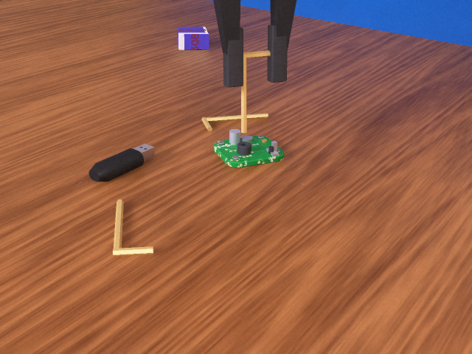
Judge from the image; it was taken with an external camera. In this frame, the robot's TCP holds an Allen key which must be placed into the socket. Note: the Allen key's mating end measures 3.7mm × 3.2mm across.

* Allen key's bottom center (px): (244, 132)
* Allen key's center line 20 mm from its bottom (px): (243, 101)
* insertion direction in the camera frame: [-0.03, 0.89, 0.45]
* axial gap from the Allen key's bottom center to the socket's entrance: 7.6 mm
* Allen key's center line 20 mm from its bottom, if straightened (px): (245, 102)
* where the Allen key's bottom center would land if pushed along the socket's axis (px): (243, 143)
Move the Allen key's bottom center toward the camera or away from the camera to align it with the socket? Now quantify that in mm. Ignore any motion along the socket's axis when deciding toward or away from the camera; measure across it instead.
toward, 0.7 mm
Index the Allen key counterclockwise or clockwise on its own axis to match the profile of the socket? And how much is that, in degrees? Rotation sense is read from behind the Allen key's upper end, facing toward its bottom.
Hard to tell from this view: probably between 65 degrees clockwise and 12 degrees counterclockwise. I'd look again from closer, or from another side.
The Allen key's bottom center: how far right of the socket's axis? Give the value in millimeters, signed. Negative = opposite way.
-0.6
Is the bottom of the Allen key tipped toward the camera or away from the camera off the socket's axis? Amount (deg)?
toward, 6 degrees
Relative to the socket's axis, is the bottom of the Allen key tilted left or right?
right
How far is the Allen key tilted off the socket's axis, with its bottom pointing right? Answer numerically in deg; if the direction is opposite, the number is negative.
2
